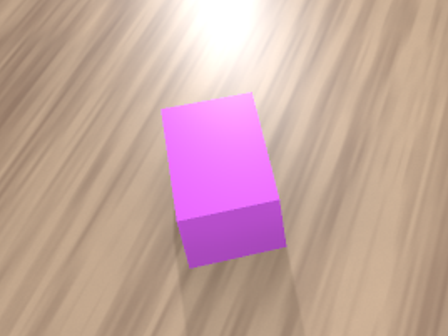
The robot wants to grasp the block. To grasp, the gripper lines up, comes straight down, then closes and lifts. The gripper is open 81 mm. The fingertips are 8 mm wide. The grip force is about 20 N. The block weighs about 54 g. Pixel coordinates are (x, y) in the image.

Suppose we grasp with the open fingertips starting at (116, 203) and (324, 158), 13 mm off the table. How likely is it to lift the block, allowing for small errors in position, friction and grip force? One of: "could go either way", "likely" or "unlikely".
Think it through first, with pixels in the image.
Way in: clear.
The fingers overlap it by 14 mm from their tips.
Width at the pads: 36 mm
Once gripped, the pads press on it head-on.
Weight: about 54 g
Center of mass: (222, 176), 2 mm horizontally from the middle of where it's gripped
The pads can hold that.
Answer: likely
